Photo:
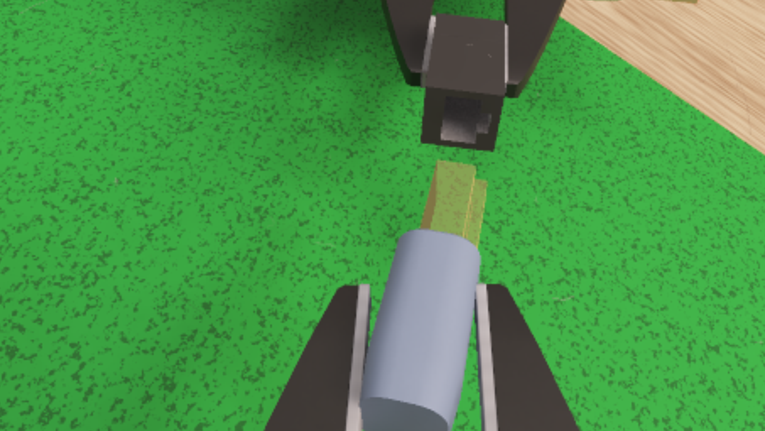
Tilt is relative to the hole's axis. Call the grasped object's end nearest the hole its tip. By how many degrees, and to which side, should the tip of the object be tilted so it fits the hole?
6.0° to the left
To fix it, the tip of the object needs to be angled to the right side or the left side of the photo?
It needs to be angled to the left side.
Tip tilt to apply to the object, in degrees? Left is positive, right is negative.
+6.0°
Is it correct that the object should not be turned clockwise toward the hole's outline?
No
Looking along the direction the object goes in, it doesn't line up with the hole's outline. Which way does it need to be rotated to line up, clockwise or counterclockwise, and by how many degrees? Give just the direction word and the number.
clockwise 3.6
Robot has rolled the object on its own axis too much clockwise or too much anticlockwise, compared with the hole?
anticlockwise
